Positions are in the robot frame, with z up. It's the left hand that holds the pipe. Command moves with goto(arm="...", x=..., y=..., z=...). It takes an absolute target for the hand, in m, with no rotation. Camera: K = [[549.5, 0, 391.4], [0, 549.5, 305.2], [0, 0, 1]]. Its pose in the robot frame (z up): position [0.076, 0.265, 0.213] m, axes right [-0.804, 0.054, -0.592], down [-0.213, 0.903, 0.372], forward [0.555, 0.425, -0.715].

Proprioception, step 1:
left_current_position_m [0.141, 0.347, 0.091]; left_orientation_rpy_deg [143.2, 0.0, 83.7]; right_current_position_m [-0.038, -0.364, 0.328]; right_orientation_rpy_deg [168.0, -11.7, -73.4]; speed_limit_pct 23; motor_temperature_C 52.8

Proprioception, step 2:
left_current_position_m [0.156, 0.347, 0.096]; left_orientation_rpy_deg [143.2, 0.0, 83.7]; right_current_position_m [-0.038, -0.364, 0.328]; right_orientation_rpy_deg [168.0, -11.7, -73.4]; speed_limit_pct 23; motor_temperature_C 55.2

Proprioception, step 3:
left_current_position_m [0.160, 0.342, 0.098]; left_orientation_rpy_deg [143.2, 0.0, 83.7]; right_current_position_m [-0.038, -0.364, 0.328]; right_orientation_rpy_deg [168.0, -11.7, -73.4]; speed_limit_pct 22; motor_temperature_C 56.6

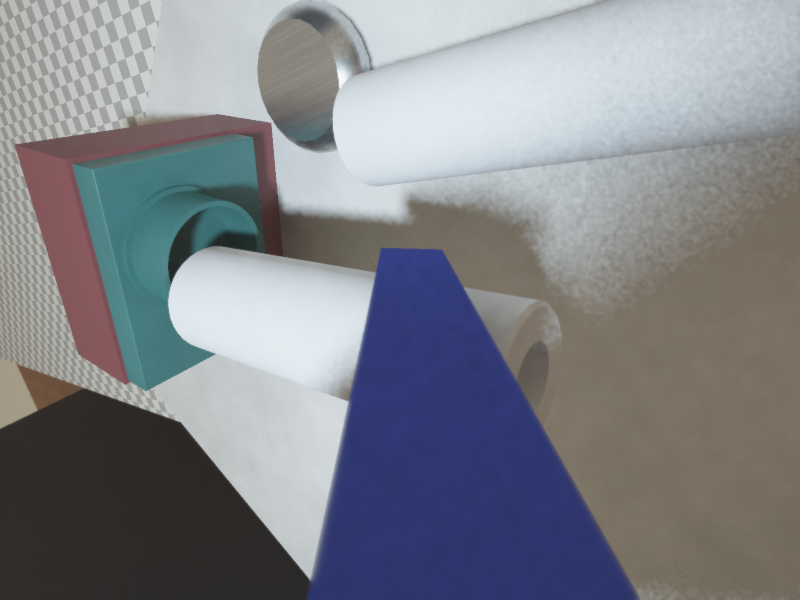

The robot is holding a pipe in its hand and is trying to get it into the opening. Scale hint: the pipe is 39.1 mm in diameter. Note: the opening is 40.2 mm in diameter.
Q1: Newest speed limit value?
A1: 22%

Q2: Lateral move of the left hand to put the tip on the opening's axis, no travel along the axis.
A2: goto(arm="left", x=0.159, y=0.329, z=0.093)

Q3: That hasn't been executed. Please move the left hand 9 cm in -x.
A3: goto(arm="left", x=0.070, y=0.342, z=0.098)

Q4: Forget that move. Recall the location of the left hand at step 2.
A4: [0.156, 0.347, 0.096]
